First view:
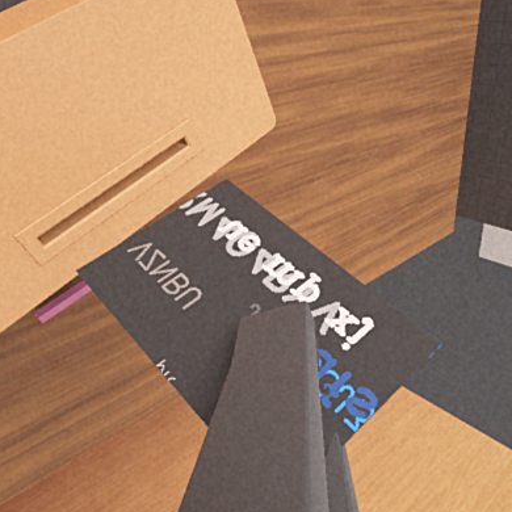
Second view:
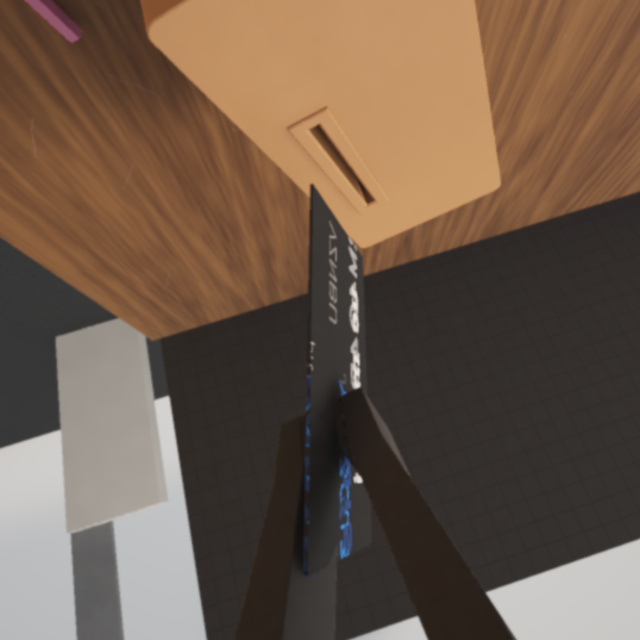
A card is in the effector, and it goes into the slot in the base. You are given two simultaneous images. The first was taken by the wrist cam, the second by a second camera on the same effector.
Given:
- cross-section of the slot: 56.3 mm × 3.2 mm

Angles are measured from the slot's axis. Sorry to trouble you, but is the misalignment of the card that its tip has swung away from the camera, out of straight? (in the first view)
No
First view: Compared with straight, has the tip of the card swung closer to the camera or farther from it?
closer
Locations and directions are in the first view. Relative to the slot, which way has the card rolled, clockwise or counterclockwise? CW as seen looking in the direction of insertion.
clockwise
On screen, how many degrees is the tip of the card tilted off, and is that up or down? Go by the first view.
12°, up
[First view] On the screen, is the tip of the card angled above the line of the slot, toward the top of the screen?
Yes
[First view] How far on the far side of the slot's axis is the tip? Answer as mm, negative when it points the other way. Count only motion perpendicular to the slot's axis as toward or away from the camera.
7
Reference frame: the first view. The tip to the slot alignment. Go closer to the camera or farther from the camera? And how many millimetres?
closer, 7 mm
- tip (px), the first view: (156, 221)
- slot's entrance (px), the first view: (119, 188)
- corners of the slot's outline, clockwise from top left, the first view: (37, 238), (185, 137), (189, 145), (44, 246)
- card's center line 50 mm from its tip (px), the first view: (263, 321)
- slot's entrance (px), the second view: (347, 171)
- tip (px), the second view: (340, 225)
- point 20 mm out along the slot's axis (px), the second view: (367, 225)
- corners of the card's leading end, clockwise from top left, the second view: (311, 186), (314, 185), (361, 255), (359, 255)
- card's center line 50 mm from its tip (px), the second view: (342, 395)
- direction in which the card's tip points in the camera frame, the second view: [0.02, -0.90, 0.43]
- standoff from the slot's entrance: 16 mm
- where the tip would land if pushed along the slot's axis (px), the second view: (324, 182)
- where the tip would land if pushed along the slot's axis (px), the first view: (131, 208)
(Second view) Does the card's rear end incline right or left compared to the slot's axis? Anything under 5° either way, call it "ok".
left
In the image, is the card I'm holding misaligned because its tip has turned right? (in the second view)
Yes
